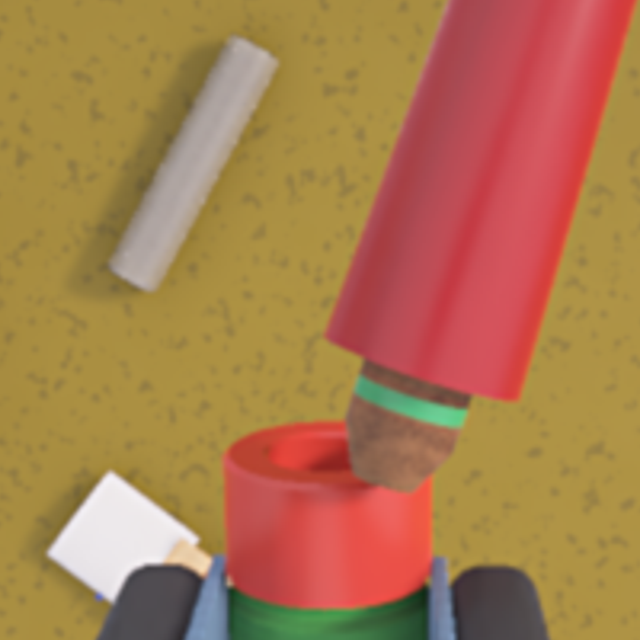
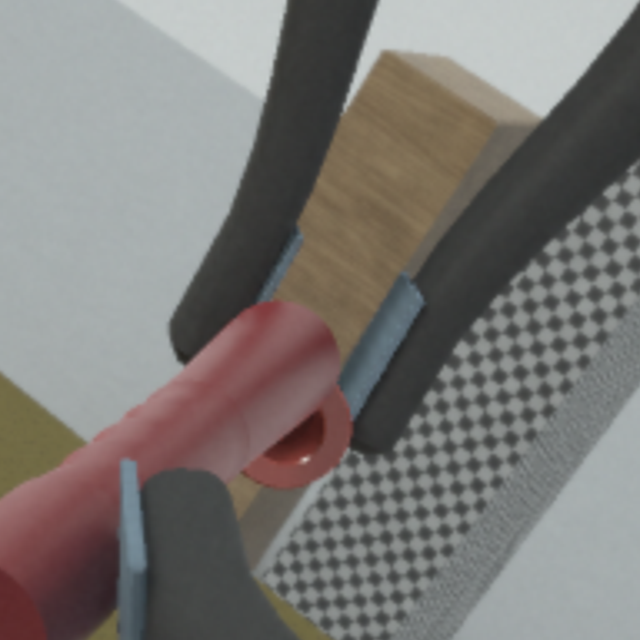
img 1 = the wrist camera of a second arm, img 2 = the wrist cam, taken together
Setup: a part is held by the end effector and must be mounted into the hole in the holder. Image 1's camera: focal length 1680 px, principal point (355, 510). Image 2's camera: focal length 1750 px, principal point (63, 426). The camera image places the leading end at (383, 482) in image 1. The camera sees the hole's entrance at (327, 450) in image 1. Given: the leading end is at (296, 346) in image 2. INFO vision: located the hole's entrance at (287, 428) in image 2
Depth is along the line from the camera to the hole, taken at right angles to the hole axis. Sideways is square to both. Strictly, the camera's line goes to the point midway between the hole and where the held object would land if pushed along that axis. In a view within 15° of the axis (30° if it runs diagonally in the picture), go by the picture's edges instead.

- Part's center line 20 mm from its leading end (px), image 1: (479, 193)
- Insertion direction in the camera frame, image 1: [0.00, 0.94, 0.35]
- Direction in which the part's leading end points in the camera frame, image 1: [-0.31, 0.93, 0.19]
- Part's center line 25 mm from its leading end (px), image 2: (240, 395)
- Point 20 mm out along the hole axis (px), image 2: (308, 478)
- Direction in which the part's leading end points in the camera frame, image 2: [0.35, -0.24, 0.91]
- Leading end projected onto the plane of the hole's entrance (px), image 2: (295, 344)
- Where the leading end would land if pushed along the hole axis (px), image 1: (383, 494)
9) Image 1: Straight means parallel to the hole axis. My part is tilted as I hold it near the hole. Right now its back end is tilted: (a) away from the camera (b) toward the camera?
a
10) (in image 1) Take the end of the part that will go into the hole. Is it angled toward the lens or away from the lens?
Toward the lens
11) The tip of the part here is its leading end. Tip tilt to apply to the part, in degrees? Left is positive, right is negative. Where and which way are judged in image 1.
-18°
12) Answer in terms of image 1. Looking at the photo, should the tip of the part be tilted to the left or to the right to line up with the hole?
To the right.
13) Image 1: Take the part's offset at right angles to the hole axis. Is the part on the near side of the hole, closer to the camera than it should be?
Yes
